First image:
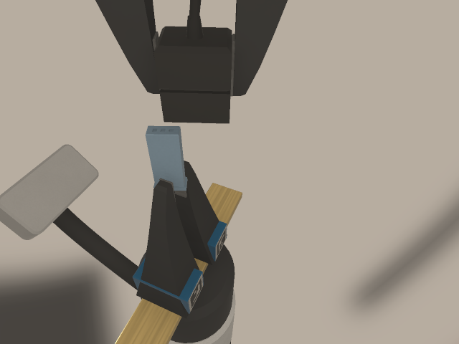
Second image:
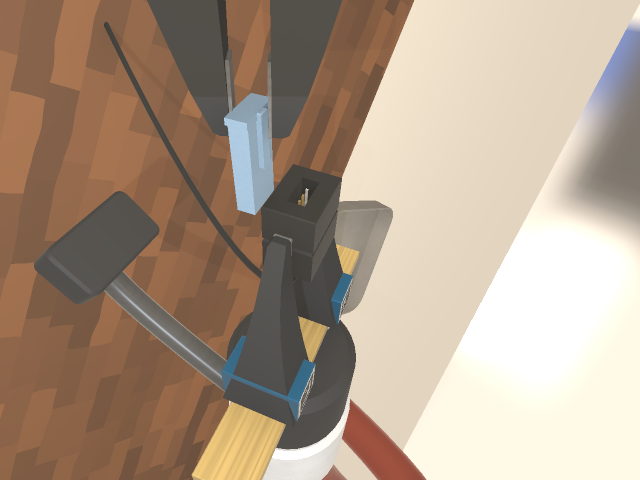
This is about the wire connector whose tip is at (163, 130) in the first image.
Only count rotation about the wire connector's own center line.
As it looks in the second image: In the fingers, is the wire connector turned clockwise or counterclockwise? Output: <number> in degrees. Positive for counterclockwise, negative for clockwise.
-23

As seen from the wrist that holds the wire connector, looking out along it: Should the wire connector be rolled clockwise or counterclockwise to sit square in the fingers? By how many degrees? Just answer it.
counterclockwise, 23°

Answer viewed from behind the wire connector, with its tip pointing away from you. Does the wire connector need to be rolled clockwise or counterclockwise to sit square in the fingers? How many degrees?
counterclockwise, 23°

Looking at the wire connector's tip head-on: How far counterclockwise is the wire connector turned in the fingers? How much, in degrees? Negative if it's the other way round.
23
